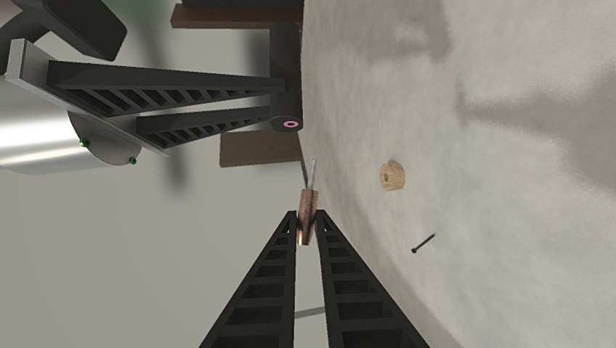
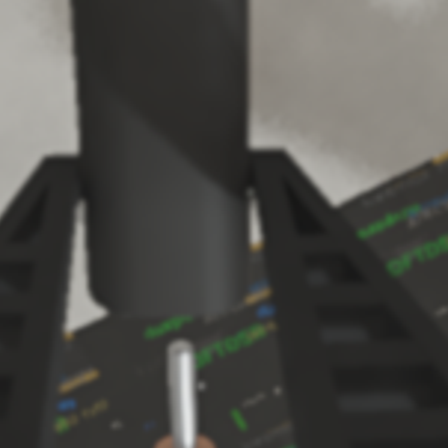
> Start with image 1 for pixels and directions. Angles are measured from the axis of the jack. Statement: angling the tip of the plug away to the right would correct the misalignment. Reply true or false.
false
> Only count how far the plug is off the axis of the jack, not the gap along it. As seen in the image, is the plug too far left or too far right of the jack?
Too far right
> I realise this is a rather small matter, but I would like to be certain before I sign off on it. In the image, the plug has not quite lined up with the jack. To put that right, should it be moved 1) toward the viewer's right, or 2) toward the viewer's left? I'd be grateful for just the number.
2
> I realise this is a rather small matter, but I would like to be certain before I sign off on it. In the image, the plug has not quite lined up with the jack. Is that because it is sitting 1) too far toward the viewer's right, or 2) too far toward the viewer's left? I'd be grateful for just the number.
1
